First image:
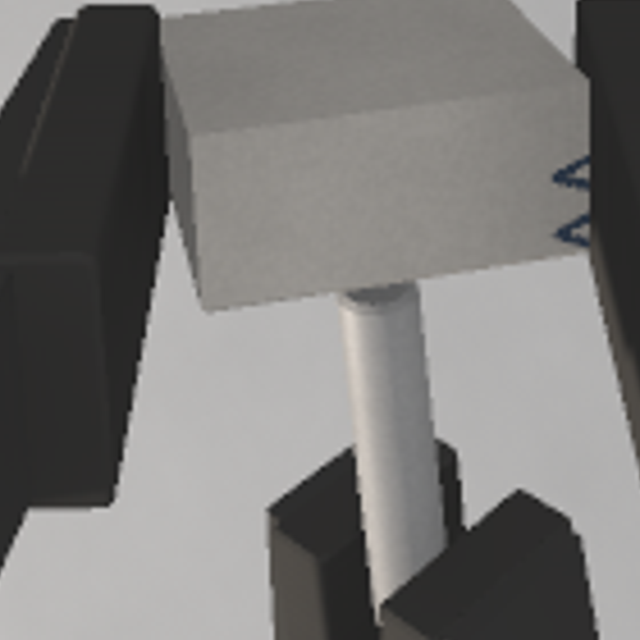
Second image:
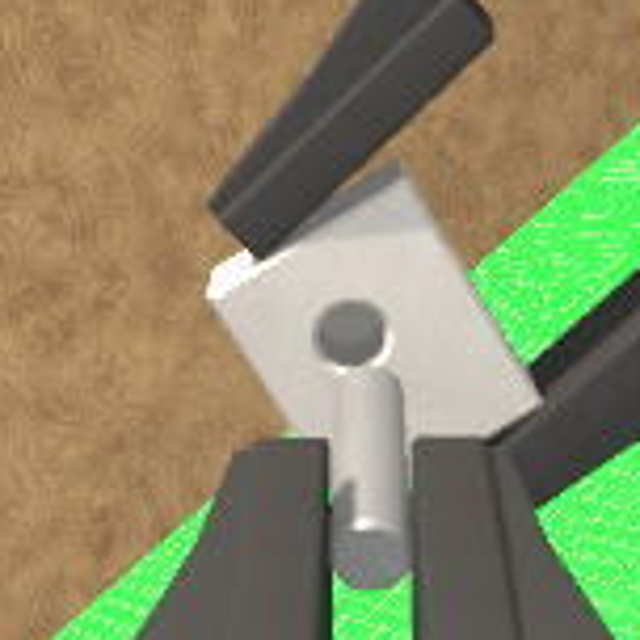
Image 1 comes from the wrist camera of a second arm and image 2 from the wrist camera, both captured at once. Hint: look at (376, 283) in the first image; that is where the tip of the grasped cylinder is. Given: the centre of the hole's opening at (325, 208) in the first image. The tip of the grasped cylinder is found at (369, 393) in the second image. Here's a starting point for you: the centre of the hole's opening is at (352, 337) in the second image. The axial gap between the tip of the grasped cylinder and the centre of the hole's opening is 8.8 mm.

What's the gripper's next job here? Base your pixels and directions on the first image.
Tilt the grasped cylinder's rear end 3° left and 6° towards the camera, pivoting on its leading end. Shift the grasped cylinder 4 mm left and 2 mm towards the camera. Then push it straight in.
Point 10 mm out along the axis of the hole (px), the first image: (330, 307)
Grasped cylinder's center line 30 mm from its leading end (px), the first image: (406, 542)
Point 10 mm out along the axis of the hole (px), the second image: (354, 360)
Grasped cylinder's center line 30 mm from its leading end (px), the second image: (371, 514)
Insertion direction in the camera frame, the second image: [-0.04, -0.21, 0.98]
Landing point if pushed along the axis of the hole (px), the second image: (367, 371)
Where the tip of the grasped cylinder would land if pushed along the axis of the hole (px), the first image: (372, 198)
